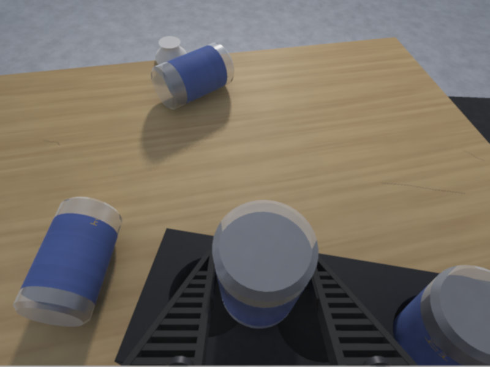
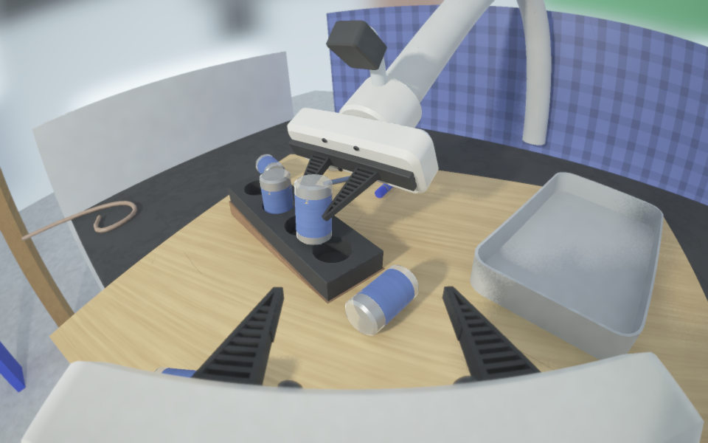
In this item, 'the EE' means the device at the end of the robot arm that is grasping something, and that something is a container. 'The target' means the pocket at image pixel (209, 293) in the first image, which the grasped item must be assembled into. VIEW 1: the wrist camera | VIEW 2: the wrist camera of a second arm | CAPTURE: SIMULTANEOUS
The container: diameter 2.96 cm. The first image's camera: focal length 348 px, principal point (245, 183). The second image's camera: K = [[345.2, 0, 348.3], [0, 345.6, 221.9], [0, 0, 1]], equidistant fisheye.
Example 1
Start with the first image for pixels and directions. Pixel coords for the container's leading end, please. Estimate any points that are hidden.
(258, 289)
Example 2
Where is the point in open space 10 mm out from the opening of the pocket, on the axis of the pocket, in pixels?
(206, 284)
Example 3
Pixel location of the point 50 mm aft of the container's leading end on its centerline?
(265, 245)
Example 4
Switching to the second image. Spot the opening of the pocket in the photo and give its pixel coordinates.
(332, 249)
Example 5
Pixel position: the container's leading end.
(314, 236)
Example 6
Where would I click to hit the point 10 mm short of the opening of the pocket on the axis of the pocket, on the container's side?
(331, 239)
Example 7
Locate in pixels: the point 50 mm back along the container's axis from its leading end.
(313, 181)
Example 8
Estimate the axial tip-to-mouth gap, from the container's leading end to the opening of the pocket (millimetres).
3 mm
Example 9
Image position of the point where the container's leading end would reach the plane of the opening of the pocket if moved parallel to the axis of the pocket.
(314, 239)
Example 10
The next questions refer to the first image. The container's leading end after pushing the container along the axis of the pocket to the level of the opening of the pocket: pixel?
(258, 292)
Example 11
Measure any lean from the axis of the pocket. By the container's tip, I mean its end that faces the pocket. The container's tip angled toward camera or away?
away
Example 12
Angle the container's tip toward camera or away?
toward
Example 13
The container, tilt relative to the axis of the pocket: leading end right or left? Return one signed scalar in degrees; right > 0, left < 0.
-1
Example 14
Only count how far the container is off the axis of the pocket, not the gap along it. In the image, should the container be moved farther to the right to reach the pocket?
No
